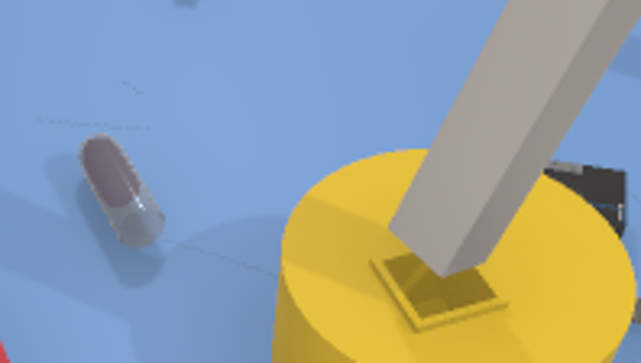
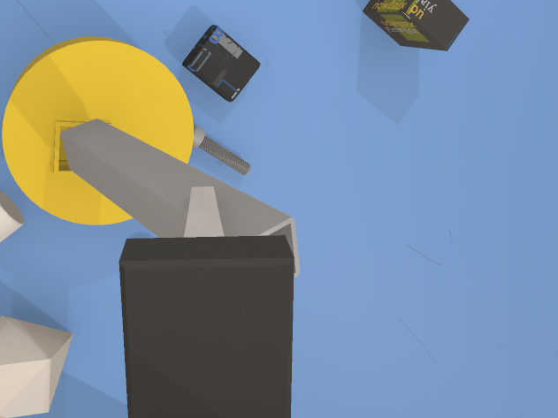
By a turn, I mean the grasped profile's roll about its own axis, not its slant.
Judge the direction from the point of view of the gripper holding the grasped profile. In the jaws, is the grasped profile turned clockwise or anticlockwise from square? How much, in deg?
13° anticlockwise

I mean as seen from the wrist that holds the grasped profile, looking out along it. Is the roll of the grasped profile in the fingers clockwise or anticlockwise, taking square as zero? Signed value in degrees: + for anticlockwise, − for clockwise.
13

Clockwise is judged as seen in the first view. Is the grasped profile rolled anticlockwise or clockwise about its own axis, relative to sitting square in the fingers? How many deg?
13° anticlockwise

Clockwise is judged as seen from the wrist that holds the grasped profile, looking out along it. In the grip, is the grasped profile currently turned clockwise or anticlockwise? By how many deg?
13° anticlockwise

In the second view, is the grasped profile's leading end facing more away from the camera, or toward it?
Away
